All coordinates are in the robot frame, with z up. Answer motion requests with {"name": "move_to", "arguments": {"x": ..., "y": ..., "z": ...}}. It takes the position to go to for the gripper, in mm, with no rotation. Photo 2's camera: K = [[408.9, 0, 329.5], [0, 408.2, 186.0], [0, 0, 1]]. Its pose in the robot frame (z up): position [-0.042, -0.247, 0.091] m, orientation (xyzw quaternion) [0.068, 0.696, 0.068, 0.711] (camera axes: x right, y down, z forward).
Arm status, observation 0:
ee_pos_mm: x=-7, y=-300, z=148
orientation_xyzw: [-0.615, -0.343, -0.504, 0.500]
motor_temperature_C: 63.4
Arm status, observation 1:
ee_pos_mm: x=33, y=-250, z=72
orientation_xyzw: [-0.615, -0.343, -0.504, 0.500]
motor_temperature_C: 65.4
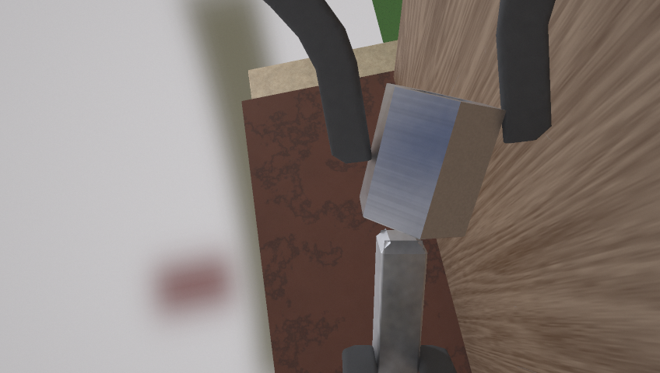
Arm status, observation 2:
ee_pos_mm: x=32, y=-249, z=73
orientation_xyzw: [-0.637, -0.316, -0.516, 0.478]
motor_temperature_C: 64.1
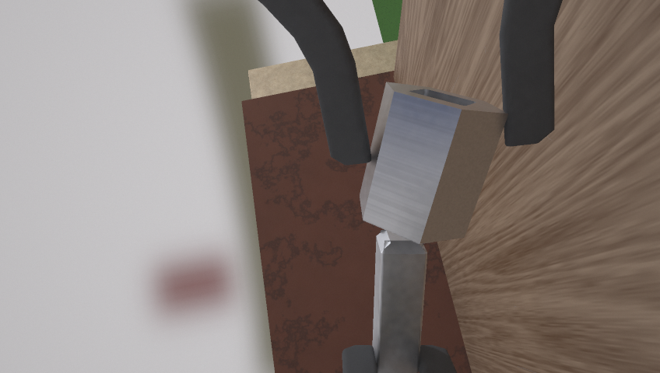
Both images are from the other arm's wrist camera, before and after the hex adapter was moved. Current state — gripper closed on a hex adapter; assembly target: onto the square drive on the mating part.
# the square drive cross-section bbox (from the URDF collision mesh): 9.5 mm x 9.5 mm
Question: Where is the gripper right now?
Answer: x=32, y=-249, z=73
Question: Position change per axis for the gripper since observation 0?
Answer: x=39, y=51, z=-75
